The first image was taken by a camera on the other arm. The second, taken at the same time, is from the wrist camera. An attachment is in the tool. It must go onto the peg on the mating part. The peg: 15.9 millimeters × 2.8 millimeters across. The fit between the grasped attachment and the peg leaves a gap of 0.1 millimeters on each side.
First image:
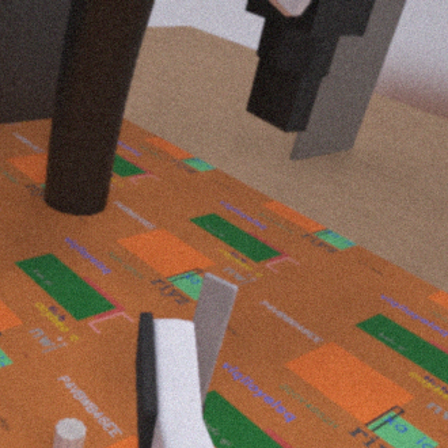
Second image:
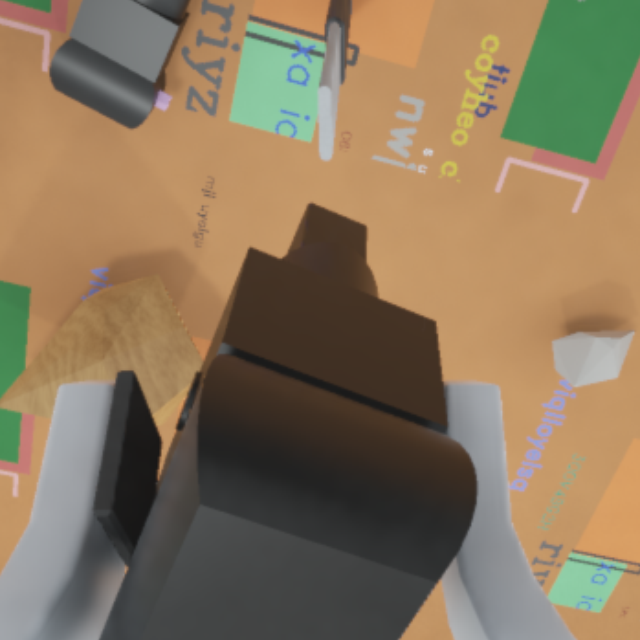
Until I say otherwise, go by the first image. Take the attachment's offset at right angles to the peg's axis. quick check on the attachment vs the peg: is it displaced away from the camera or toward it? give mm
toward the camera, 0.7 mm
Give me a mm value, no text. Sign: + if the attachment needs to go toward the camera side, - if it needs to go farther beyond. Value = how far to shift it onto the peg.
-0.7
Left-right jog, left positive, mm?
3.1 mm
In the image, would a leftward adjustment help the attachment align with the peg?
Yes
